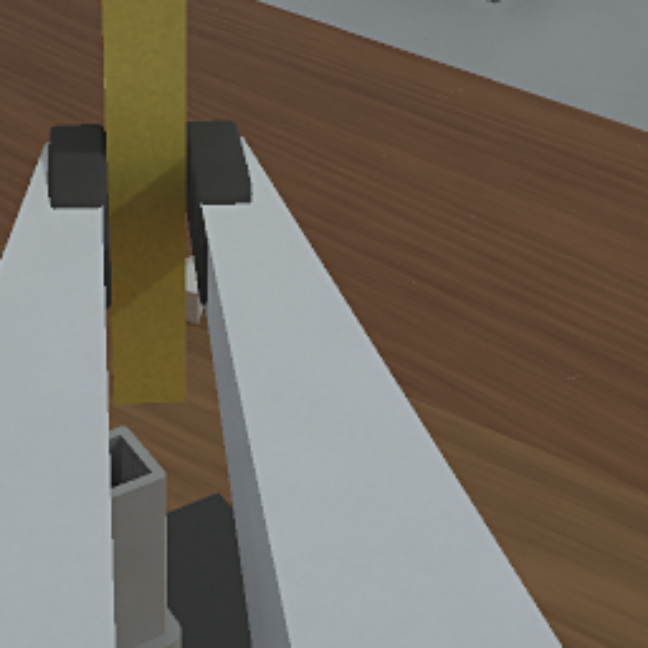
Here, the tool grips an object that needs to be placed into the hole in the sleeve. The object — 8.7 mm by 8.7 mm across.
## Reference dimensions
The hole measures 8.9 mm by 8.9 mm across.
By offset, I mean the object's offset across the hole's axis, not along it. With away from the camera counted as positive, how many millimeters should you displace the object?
7.3 mm
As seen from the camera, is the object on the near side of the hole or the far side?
near
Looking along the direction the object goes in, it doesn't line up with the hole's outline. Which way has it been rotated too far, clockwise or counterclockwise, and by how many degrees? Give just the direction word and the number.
clockwise 27
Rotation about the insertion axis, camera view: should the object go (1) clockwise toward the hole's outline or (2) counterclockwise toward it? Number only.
2
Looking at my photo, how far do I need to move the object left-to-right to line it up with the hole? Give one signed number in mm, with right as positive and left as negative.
-5.5 mm
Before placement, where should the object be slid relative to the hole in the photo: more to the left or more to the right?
It should be slid more to the left.
